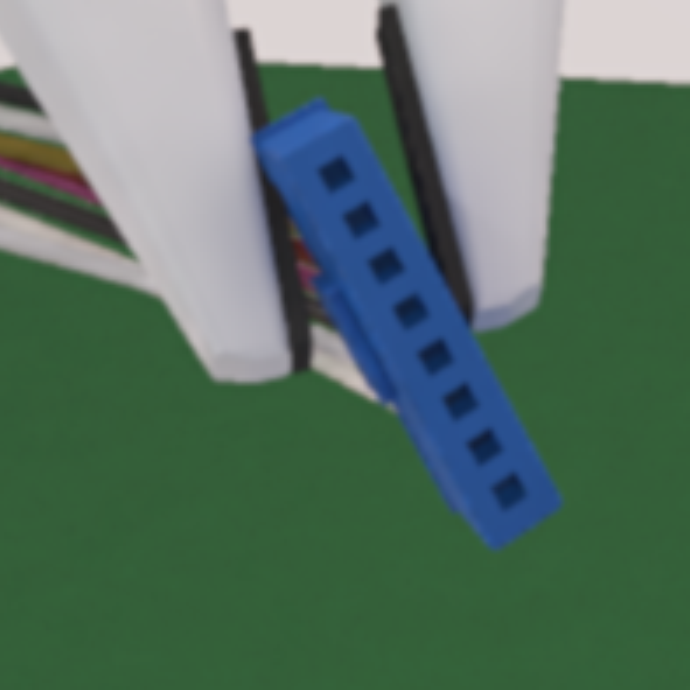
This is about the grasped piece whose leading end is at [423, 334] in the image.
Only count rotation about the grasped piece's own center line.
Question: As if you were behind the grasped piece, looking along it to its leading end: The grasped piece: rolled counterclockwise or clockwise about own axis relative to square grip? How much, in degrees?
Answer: 19.9° clockwise
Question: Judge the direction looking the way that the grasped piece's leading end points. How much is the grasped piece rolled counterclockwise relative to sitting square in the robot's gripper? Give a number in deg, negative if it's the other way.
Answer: -19.9
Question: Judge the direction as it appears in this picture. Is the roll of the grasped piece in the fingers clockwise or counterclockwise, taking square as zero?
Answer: Counterclockwise
